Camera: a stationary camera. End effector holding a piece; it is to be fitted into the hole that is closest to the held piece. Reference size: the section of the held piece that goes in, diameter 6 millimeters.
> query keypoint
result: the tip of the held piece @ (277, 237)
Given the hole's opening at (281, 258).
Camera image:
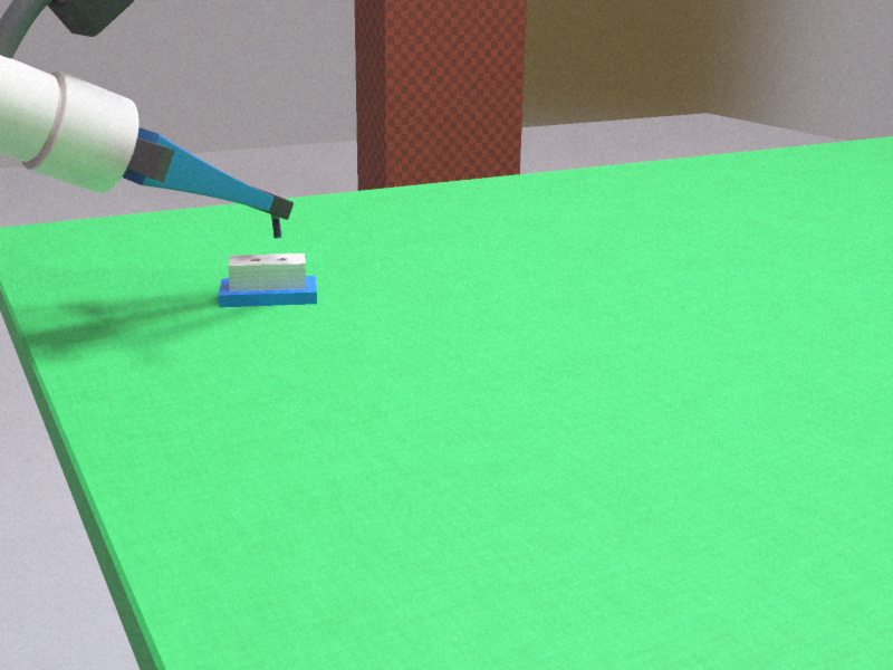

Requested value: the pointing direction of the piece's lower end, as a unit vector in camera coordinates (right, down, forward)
[0.08, 0.96, 0.26]

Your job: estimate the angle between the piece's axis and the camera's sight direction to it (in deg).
82

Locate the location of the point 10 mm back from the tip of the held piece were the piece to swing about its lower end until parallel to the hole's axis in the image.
(277, 223)

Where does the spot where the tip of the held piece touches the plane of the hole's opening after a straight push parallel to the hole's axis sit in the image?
(278, 259)
